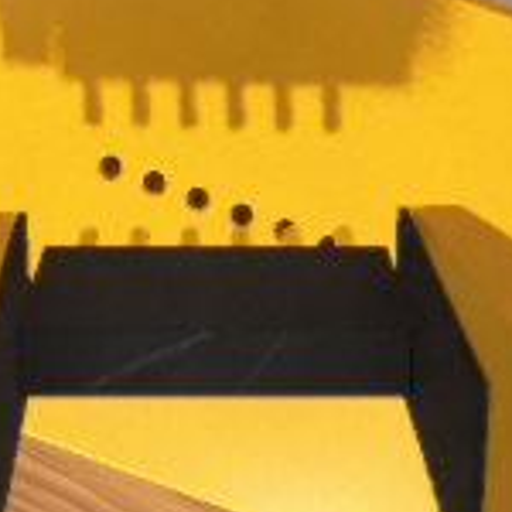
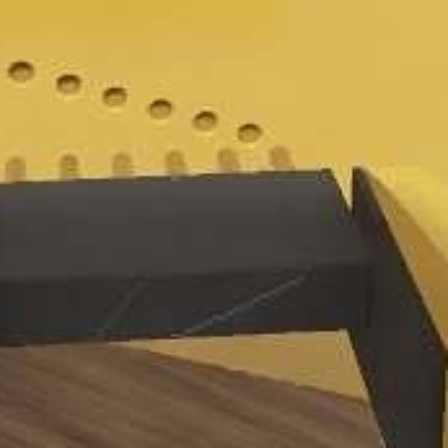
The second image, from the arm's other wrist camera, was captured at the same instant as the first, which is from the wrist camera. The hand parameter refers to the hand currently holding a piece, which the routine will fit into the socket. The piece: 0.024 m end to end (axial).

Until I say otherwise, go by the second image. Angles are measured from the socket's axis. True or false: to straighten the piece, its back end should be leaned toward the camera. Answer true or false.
false
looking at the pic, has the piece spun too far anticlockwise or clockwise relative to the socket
anticlockwise
